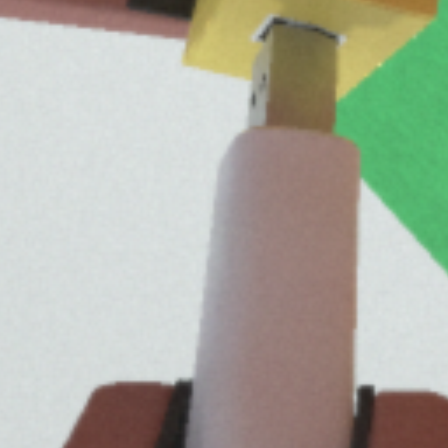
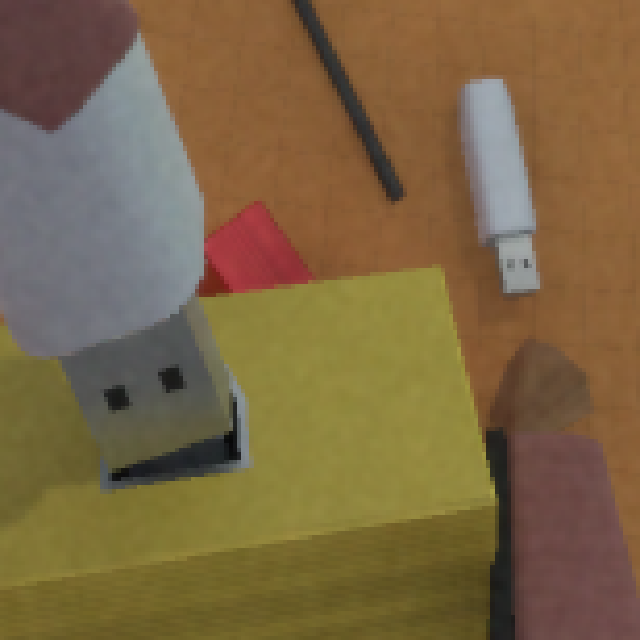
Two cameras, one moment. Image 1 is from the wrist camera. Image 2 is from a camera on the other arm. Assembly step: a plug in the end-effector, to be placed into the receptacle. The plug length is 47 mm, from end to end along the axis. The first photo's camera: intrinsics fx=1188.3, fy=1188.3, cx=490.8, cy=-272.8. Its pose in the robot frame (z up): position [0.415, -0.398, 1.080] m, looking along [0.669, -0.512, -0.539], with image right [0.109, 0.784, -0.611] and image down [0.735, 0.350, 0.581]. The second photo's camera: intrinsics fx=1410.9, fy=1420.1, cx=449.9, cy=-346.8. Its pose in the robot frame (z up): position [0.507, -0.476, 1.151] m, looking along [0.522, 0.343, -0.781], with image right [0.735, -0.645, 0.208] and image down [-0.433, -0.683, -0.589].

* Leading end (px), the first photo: [297, 47]
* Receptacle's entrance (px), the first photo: [299, 36]
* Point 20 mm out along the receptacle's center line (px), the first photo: [257, 237]
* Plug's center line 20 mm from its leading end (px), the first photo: [283, 238]
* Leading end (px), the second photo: [172, 407]
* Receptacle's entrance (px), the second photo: [175, 420]
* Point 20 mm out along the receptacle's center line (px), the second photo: [157, 183]
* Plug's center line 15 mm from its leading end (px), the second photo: [99, 232]
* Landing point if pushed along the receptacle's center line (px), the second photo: [173, 420]
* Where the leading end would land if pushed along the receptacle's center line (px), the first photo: [299, 36]
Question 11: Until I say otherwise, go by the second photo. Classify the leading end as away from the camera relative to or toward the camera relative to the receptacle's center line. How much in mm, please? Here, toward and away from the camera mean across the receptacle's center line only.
0 mm
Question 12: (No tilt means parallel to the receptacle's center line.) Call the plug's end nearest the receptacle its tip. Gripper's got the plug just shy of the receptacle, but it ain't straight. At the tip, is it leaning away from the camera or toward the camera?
Toward
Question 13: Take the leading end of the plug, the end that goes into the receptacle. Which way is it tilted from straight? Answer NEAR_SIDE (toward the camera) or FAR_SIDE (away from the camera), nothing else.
NEAR_SIDE
